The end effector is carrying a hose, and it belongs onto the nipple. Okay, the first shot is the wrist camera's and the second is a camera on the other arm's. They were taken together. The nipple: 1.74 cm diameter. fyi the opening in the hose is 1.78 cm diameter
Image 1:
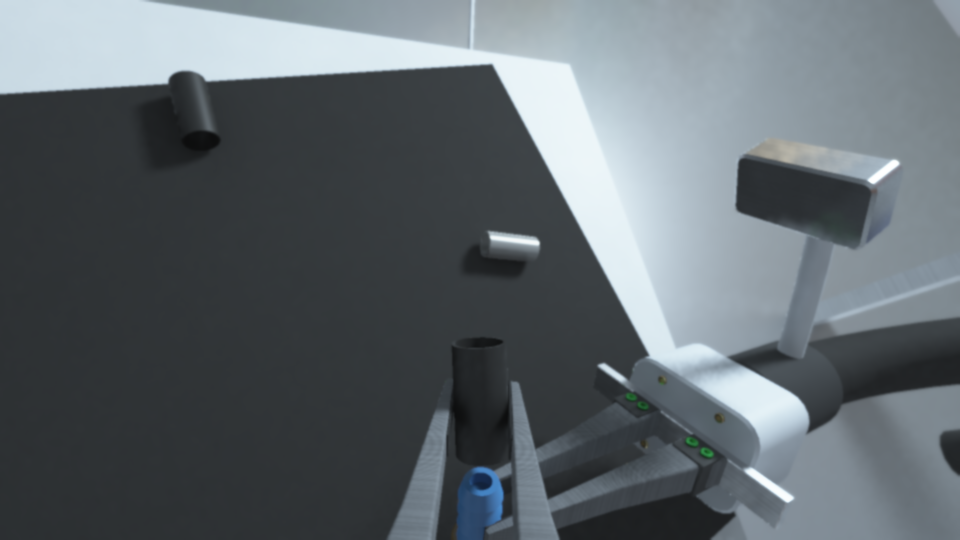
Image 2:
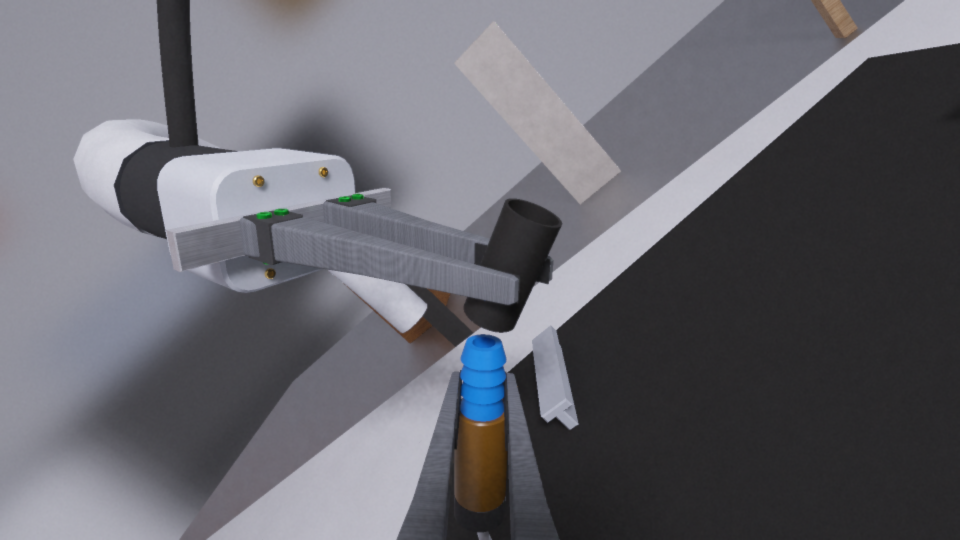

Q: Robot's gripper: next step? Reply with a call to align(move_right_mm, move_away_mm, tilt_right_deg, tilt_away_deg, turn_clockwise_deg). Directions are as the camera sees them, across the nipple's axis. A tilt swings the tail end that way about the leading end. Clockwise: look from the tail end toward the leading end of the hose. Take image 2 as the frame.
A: align(-1.7, 1.1, -19, 7, 0)
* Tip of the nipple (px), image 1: (481, 481)
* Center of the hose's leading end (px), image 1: (482, 453)
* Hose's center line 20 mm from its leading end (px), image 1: (480, 401)
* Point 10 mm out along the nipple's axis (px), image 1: (482, 460)
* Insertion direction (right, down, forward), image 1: [-0.04, 0.91, 0.40]
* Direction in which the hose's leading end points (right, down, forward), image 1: [0.03, 1.00, 0.08]
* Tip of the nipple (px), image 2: (483, 342)
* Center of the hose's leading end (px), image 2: (489, 315)
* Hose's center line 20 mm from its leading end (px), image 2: (509, 269)
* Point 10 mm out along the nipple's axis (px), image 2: (484, 317)
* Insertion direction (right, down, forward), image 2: [-0.02, 0.94, 0.34]
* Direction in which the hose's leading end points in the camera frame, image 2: [-0.34, 0.84, 0.43]
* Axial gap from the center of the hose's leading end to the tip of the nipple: 11.4 mm
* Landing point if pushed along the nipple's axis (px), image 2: (488, 344)
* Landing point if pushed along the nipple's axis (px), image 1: (481, 476)

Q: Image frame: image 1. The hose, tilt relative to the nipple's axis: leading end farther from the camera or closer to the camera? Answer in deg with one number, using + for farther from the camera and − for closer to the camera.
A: -19.1
